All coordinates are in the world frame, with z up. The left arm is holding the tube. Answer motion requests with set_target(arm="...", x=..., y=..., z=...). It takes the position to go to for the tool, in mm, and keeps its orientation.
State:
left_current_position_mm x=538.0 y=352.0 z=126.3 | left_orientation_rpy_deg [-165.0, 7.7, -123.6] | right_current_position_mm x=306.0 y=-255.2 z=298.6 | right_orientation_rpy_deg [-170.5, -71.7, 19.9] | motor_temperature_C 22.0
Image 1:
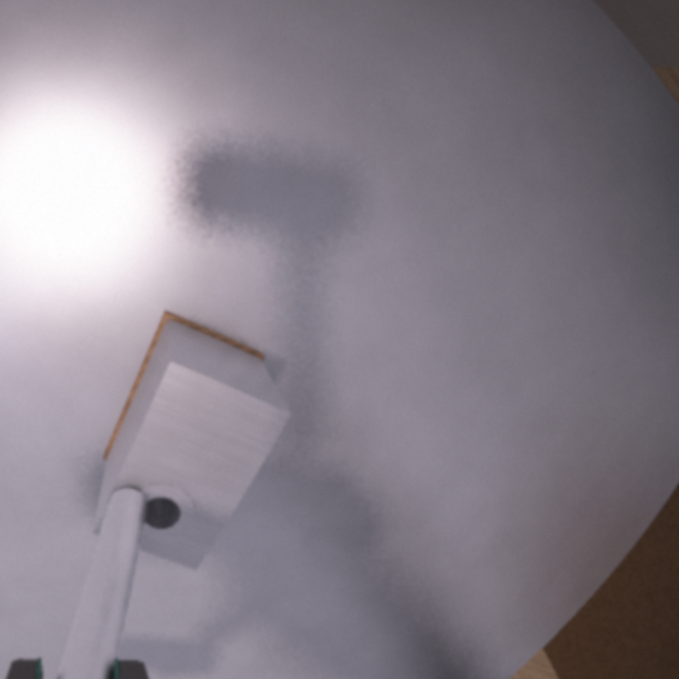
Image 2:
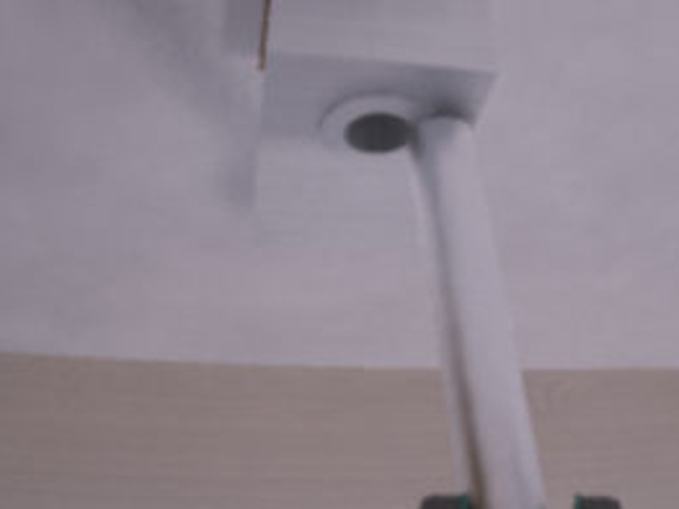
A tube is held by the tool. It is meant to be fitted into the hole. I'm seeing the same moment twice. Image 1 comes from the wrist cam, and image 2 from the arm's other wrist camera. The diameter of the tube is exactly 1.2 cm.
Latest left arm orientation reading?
[-165.0, 7.7, -123.6]
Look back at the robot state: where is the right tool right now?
x=306.0 y=-255.2 z=298.6
